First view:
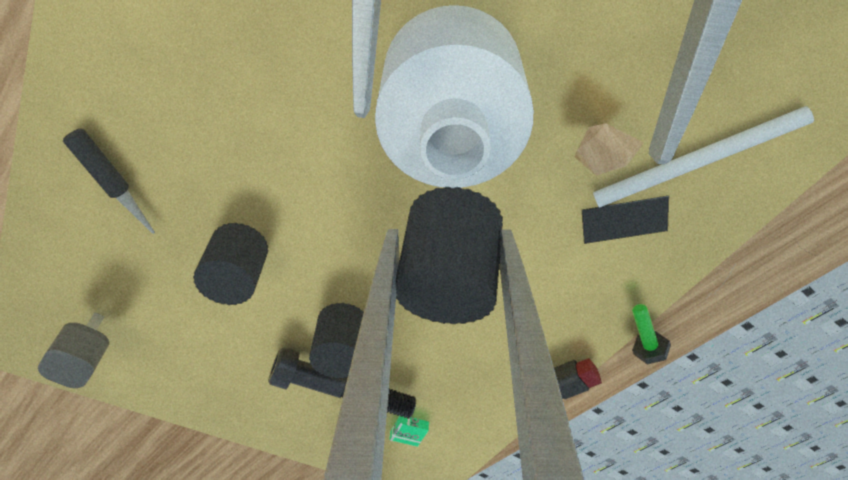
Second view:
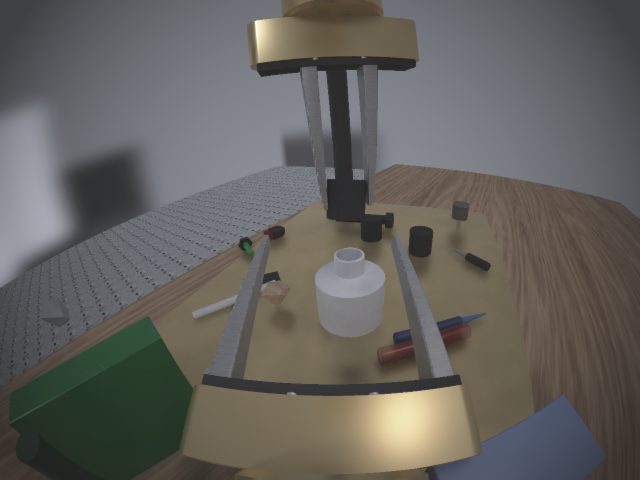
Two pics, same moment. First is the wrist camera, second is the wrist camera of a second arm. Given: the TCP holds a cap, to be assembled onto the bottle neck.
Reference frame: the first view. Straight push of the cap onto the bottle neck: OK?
Not yet. Swing the cap's back end 8° right and 13° to the near side, pivoting on its leading end. Shift the cap 0.0096 m to the near side. Then slide it straight on.
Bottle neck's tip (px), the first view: (454, 150)
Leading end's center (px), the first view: (455, 218)
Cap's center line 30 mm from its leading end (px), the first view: (445, 294)
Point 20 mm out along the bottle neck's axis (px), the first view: (455, 180)
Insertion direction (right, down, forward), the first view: [0.02, -0.63, 0.78]
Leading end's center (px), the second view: (345, 218)
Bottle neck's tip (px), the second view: (349, 254)
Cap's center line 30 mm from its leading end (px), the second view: (346, 181)
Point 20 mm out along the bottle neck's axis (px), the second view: (348, 232)
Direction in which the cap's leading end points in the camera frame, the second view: [-0.02, 0.98, 0.20]
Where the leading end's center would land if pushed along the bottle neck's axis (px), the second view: (346, 249)
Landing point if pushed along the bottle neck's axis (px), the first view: (454, 173)
